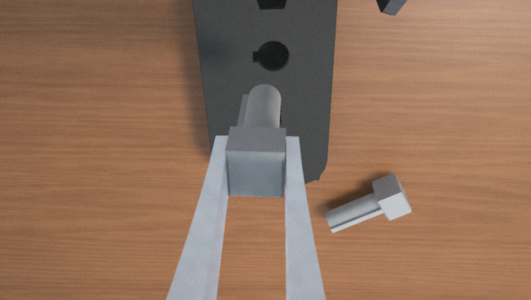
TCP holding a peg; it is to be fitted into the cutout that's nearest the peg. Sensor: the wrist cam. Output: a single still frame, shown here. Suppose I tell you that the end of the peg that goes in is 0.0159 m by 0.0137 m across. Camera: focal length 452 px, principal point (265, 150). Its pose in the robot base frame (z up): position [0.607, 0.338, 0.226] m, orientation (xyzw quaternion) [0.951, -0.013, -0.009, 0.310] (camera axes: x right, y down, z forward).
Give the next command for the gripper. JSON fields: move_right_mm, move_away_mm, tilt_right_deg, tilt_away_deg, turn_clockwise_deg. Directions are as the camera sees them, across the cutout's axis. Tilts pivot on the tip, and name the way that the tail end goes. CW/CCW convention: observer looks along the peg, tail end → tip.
{"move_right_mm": 3.6, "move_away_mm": -2.1, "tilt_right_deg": 3, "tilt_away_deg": 0, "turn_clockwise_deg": -1}

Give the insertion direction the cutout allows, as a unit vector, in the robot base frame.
[0.00, 0.00, -1.00]

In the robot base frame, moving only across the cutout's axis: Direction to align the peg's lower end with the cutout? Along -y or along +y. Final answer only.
+y

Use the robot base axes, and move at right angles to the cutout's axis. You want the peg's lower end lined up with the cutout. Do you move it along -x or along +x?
+x

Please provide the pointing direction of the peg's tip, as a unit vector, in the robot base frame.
[0.05, 0.00, -1.00]
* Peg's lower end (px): (264, 98)
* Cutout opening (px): (273, 56)
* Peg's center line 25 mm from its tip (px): (260, 131)
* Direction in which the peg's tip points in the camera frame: [0.06, -0.59, 0.81]
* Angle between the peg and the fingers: 4°
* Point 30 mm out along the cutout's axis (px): (273, 85)
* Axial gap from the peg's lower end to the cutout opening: 37.3 mm
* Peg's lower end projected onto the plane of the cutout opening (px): (265, 60)
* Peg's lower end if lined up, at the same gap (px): (273, 94)
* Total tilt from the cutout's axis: 3°
